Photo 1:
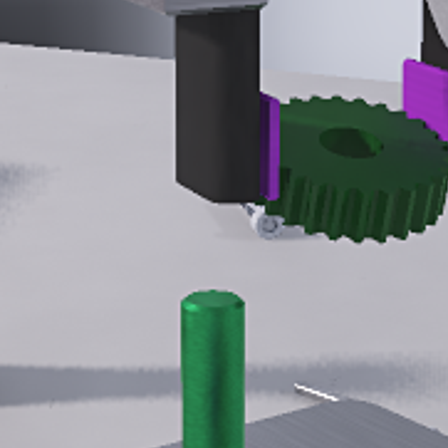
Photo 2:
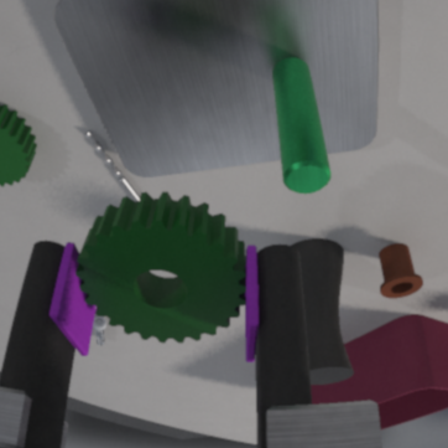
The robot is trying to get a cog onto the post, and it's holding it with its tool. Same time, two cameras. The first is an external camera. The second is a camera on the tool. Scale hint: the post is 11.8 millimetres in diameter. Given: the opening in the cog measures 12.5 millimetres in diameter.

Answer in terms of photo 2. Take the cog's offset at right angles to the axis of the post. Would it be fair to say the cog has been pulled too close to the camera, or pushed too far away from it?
pushed
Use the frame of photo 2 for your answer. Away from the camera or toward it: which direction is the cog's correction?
Toward the camera.
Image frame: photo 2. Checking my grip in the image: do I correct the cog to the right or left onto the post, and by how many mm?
Right, 34.1 mm
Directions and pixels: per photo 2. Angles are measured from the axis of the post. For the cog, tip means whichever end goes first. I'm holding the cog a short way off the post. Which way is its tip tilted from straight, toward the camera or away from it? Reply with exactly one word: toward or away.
away
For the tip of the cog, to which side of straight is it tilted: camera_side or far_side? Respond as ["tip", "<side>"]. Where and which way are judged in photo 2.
["tip", "far_side"]
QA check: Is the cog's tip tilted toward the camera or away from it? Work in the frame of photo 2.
The tip is tilted 16° away from the camera.
